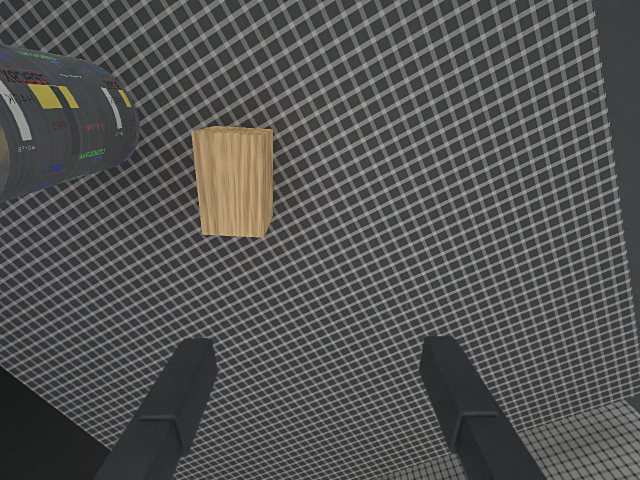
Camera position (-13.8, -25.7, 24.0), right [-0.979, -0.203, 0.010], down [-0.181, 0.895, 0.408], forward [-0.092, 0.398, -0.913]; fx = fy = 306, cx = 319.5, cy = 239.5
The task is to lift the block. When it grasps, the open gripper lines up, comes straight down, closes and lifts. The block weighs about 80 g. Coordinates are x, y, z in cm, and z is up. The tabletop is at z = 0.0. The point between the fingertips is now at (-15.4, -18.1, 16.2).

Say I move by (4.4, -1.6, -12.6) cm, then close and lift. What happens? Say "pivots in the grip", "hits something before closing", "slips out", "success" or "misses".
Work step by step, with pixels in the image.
Open fingertips: (207, 188) and (309, 187)
Their height above the table: 3.6 cm
Way in: a finger hits the block at (202, 203).
Answer: hits something before closing

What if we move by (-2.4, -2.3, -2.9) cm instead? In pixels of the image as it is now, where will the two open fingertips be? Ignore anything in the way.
(303, 267) and (475, 265)

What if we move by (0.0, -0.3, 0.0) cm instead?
(216, 349) and (424, 346)

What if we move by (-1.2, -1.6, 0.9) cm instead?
(251, 344) and (487, 342)

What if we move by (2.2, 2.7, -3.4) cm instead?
(185, 336) and (334, 334)

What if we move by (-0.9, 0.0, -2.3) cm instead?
(255, 316) and (424, 314)

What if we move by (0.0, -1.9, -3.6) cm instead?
(244, 256) and (409, 255)
